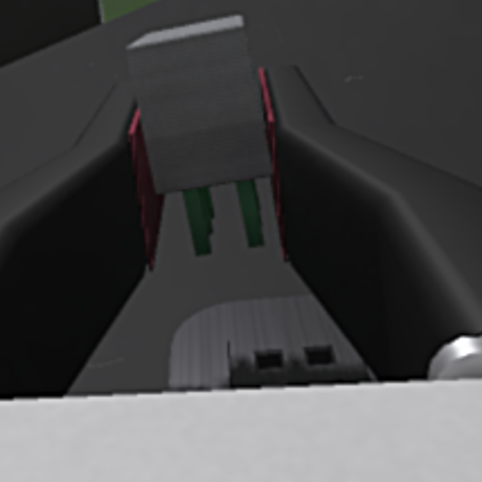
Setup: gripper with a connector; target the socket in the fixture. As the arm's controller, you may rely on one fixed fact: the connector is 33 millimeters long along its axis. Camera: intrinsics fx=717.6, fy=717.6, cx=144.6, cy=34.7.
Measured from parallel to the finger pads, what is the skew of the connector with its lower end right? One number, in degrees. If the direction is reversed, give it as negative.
5.2
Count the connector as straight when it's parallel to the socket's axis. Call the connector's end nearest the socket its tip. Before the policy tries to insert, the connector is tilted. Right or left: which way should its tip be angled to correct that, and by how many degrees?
Left, 5.1 degrees
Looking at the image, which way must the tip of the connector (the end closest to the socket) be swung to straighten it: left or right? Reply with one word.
left
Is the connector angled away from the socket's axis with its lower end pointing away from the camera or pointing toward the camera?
toward
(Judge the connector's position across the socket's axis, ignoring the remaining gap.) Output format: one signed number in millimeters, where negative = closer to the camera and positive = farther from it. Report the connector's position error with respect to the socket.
12.0
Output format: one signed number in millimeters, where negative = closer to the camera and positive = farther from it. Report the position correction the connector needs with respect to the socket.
-12.0
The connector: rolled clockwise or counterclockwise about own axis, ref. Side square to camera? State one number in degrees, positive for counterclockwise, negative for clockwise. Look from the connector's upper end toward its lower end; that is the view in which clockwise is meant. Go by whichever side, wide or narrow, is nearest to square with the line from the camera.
-4.4
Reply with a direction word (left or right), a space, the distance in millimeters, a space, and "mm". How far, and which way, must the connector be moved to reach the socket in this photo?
right 8.2 mm
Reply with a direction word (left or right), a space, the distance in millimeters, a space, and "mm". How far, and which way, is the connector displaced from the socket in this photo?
left 8.2 mm
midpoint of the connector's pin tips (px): [230, 229]
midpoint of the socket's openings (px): [301, 391]
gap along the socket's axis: 20.7 mm
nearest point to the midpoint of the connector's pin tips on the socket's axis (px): [288, 265]
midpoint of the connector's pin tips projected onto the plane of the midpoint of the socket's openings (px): [243, 343]
